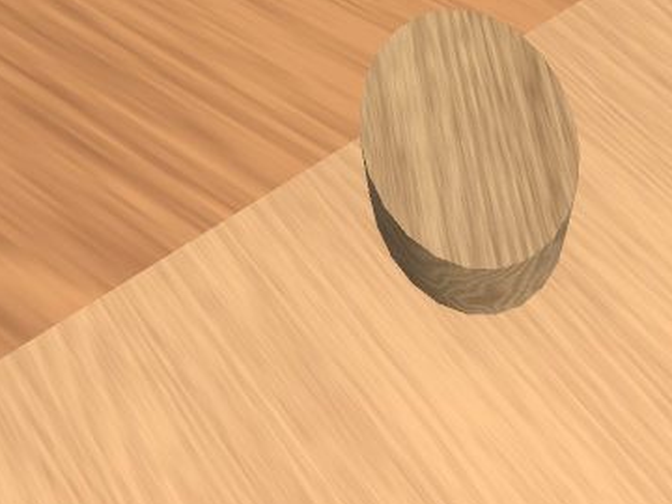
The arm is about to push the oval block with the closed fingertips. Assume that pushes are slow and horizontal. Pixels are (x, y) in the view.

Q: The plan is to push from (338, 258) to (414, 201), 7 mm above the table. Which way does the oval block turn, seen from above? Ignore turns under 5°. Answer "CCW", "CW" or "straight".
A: straight
